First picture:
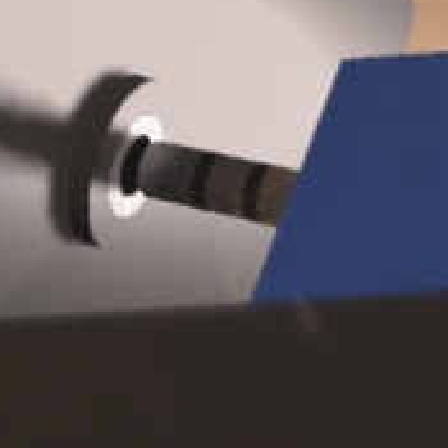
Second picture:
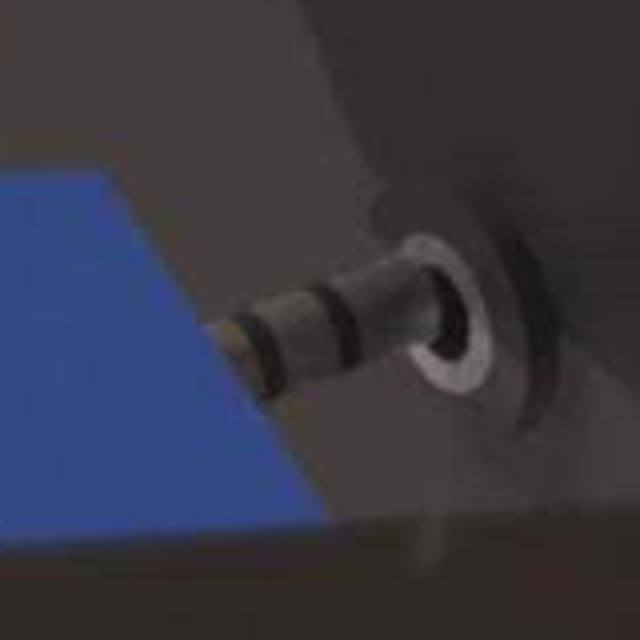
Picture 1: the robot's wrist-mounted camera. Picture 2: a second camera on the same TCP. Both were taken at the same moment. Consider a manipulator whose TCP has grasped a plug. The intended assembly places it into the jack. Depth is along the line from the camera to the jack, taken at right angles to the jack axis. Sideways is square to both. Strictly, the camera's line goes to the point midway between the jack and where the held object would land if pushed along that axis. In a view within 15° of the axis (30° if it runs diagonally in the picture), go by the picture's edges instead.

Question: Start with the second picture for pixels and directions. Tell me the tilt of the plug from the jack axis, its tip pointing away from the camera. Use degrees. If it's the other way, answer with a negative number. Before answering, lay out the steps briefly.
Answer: Tip at (424, 293)
10 mm back along its center line: (209, 373)
If it were straight, that would be at (211, 356)
The difference has a component of 8.2 px away from the camera
At about 12.65 px/mm, that's 8.2 / 12.65 = 0.6 mm
Its tail end leans asin(0.6 / 10) = 3° that way, so its tip points toward the camera
Answer: -3
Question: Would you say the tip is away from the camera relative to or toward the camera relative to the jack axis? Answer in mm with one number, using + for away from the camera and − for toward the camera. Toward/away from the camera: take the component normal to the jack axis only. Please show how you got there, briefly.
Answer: The second picture: tip at (424, 293), jack at (440, 313)
The first picture: tip at (145, 167), jack at (135, 165)
Let g be the gap along the axis, d the offset away from the second picture's camera, and s the offset downward in the second picture
s ≈ -0.9 mm
In the second picture it looks 0.3 mm out along the axis: 0.84 g + 0.55 d = 0.3
In the first picture it looks -0.1 mm across the axis (down is positive): -0.99 d - 0.16 s = -0.1
Solving: g = 0.2 mm, d = 0.2 mm
Answer: +0.2
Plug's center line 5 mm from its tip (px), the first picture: (216, 182)
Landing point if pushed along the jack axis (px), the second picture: (429, 292)
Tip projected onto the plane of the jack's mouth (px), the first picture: (142, 166)
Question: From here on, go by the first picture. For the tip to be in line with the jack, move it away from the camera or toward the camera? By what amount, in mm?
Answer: Toward, 0.9 mm
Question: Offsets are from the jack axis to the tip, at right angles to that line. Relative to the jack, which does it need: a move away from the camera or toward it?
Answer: toward
